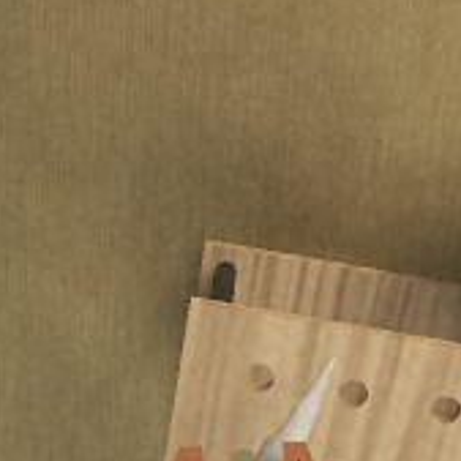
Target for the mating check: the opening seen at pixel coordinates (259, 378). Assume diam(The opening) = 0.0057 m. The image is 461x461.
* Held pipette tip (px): [332, 359]
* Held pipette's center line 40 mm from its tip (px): [286, 447]
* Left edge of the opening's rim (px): [244, 378]
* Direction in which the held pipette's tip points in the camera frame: [0.25, -0.34, 0.91]
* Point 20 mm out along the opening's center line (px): [257, 422]
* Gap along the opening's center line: 8.5 mm
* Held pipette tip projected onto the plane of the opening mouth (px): [330, 343]
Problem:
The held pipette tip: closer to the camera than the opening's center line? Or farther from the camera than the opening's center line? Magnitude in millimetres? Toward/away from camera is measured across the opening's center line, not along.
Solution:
Closer, 6.5 mm
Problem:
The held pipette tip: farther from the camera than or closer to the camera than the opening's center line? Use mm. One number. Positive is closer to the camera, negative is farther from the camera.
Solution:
+6.5
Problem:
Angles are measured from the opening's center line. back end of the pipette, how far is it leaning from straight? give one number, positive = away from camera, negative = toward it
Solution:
-3°
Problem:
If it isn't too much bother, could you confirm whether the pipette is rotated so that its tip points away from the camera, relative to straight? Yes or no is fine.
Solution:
Yes
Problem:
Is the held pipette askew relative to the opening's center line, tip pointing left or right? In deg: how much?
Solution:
Right, 12 deg
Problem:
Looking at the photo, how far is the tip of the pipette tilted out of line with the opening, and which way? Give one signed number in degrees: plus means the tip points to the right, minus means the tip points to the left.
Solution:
12°
